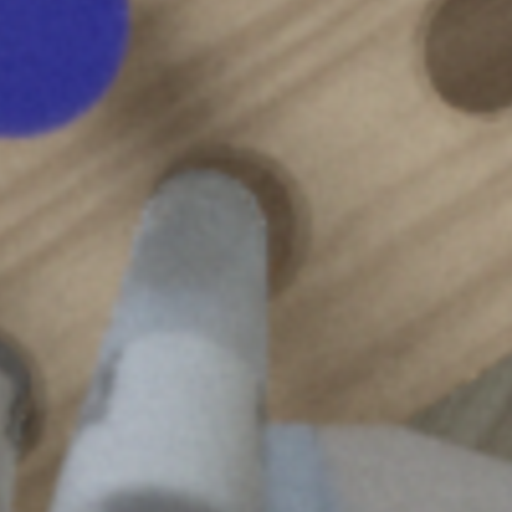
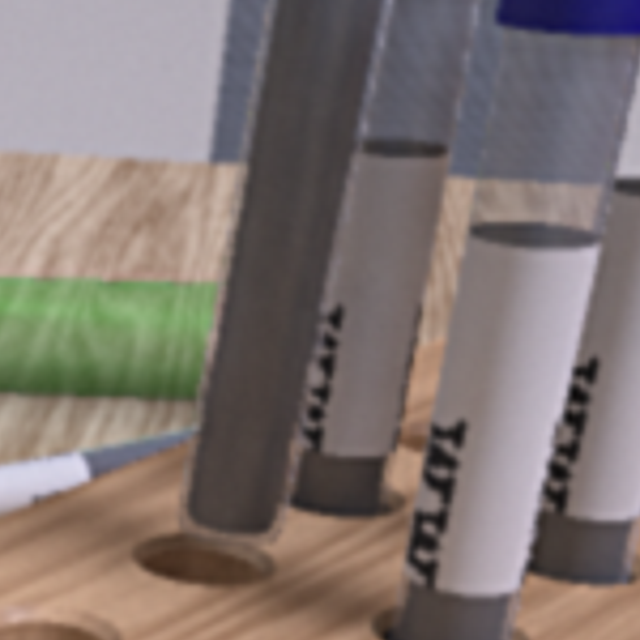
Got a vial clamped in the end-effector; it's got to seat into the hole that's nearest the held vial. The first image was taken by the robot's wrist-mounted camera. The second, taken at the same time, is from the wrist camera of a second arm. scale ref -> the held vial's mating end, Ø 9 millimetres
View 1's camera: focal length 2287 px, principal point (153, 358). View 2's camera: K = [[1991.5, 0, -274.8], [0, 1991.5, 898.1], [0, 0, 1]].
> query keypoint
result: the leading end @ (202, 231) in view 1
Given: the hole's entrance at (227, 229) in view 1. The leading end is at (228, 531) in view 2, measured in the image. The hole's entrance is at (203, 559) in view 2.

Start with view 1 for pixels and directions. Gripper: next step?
Swing the vial's tail end 3.5° right, pivoting on its leading end. Move the vial 1.8 mm right. Then guide it straight in.
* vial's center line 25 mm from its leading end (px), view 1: (191, 307)
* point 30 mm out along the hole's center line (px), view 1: (250, 312)
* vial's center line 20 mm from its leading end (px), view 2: (273, 293)
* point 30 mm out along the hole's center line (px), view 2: (252, 197)
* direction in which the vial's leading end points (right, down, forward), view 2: [-0.06, 0.87, 0.49]
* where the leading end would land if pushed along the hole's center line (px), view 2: (224, 558)
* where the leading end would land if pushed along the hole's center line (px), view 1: (201, 226)

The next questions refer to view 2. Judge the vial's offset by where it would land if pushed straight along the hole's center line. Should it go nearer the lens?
Yes

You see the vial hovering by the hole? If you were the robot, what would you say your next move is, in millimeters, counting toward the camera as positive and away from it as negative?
+0.6 mm
